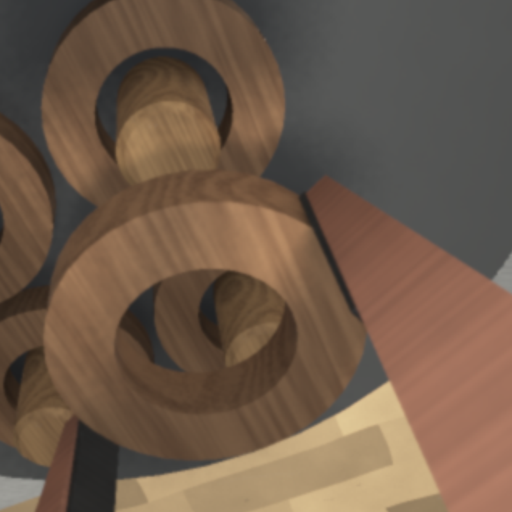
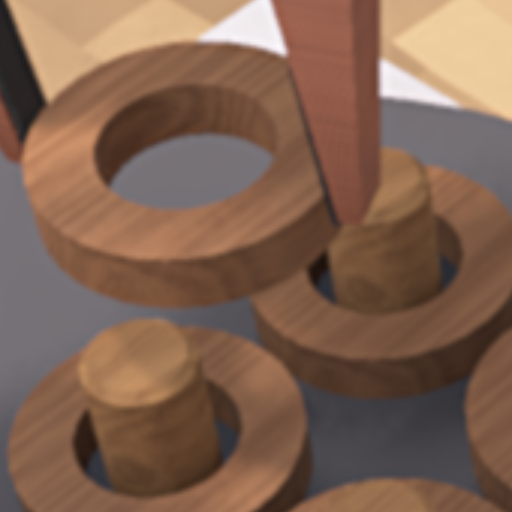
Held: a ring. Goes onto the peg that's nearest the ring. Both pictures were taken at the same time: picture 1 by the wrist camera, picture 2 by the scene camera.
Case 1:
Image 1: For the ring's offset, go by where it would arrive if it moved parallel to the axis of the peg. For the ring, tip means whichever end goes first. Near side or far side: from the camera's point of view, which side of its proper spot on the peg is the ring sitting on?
Far side

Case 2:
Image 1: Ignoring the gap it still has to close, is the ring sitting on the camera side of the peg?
No

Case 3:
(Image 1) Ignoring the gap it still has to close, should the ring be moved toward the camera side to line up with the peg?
Yes

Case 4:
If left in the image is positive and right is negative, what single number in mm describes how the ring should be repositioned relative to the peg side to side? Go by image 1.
+2.1 mm

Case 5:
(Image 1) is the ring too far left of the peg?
no

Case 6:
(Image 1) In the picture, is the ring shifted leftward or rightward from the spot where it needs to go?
It's shifted rightward.
